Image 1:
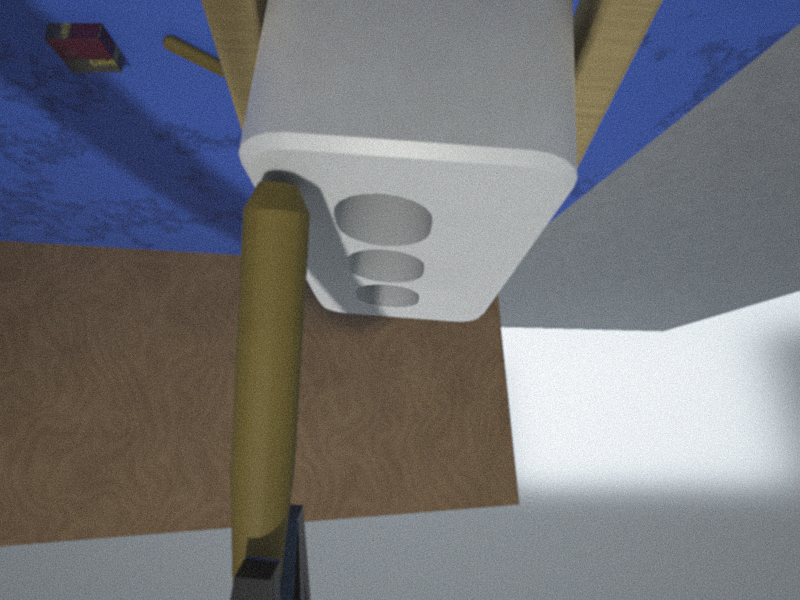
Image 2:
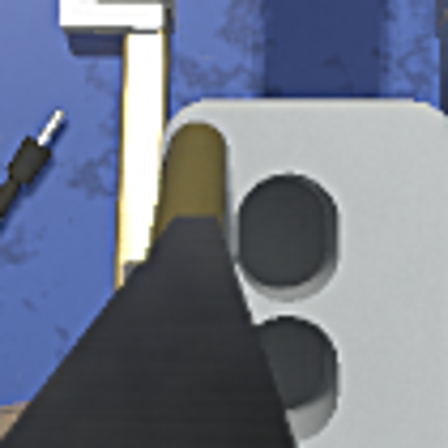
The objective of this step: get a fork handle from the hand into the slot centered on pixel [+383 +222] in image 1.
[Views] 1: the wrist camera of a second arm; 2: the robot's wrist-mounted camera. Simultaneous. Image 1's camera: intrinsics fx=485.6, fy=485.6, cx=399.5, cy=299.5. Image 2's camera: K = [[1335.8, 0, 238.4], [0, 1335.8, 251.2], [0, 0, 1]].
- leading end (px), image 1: (278, 185)
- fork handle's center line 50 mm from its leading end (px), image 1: (259, 516)
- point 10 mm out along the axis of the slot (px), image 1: (378, 278)
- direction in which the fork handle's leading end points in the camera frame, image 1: [0.08, -0.99, -0.08]
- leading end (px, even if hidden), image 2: (195, 153)
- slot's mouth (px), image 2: (287, 238)
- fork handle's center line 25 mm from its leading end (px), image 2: (188, 209)
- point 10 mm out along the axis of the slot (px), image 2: (289, 239)
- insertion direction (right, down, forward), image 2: [0.00, -0.04, 1.00]
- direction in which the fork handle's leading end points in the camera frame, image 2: [0.01, -0.38, 0.92]
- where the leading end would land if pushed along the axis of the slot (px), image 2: (195, 154)
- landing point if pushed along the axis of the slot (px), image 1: (279, 176)

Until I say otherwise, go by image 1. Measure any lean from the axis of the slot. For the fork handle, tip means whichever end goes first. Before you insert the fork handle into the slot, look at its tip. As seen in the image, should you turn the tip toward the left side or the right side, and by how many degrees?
The right side, 3 degrees

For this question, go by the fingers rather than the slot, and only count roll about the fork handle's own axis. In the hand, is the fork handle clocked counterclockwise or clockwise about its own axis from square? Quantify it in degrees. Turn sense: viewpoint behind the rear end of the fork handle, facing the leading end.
clockwise, 19 degrees

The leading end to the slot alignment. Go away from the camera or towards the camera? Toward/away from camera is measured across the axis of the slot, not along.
away

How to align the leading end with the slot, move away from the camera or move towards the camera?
away

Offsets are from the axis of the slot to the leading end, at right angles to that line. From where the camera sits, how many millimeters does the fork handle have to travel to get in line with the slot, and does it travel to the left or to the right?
16.9 mm, to the right

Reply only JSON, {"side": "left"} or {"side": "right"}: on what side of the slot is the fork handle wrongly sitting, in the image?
{"side": "left"}

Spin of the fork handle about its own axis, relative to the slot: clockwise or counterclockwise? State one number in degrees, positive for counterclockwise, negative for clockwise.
-18

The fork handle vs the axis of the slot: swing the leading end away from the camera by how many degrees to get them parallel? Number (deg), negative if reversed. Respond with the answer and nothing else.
20

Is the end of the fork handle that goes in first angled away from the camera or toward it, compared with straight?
toward
